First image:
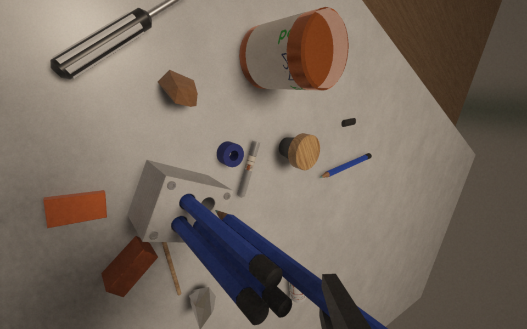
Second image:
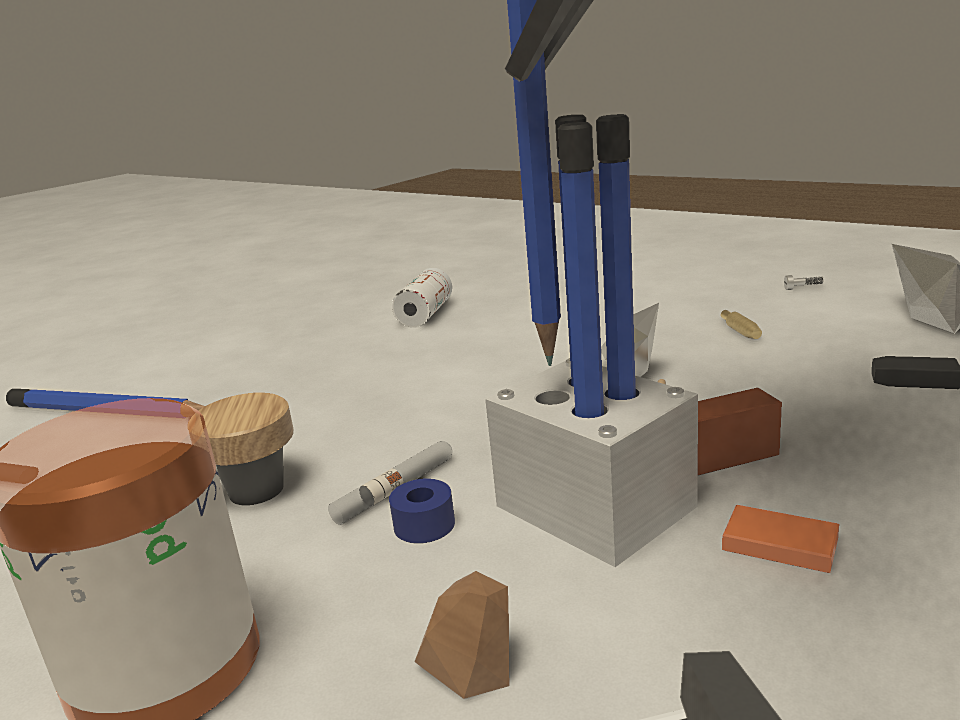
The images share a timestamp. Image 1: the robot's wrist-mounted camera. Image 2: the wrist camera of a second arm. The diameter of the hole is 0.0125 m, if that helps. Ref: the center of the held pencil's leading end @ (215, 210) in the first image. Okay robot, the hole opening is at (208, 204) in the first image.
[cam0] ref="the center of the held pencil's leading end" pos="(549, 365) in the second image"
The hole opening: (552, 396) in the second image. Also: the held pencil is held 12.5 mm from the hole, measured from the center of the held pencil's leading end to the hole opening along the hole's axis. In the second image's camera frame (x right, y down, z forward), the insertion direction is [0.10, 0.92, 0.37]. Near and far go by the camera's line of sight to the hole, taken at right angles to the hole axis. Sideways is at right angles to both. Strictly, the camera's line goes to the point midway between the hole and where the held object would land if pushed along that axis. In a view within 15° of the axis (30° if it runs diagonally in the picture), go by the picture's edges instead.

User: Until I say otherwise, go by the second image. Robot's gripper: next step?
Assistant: It's lined up and straight, so push it straight in.
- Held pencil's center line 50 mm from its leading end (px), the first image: (257, 243)
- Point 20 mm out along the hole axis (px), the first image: (220, 215)
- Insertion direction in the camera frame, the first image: [-0.63, -0.26, 0.73]
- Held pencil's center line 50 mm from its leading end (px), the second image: (540, 227)
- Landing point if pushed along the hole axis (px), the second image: (552, 397)
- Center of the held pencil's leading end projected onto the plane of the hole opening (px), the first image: (207, 204)
